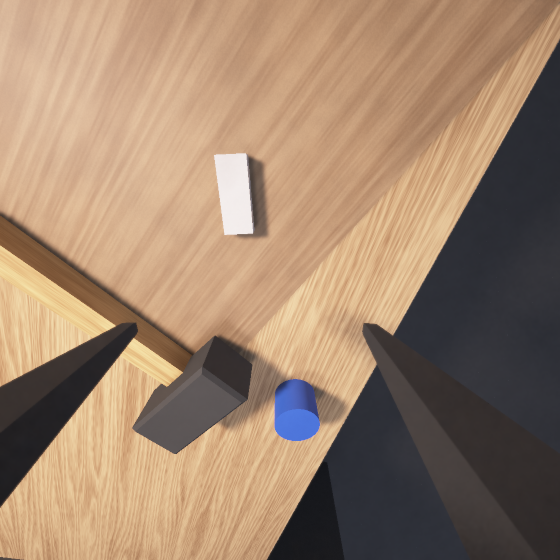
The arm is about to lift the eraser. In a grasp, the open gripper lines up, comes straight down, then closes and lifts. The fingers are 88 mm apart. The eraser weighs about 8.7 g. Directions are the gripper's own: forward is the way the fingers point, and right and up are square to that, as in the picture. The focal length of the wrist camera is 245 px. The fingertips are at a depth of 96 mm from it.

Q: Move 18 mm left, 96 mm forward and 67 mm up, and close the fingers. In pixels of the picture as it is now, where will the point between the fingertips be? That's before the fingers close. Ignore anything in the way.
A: (234, 158)

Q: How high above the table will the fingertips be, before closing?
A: 3 mm

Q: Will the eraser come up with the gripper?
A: Yes

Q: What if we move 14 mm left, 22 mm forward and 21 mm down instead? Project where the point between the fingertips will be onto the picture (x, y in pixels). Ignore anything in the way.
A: (229, 338)

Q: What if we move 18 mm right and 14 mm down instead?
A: (296, 356)

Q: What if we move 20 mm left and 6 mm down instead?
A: (201, 338)

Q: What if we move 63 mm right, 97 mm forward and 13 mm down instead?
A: (344, 273)
